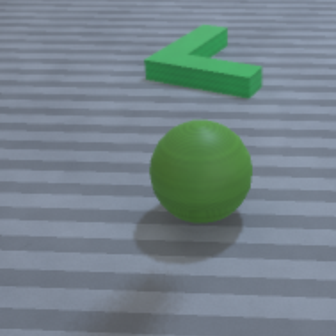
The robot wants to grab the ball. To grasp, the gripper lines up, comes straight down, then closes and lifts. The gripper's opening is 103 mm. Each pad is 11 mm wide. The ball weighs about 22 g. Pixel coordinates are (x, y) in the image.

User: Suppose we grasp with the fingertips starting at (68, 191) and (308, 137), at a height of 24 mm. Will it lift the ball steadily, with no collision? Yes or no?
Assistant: Yes
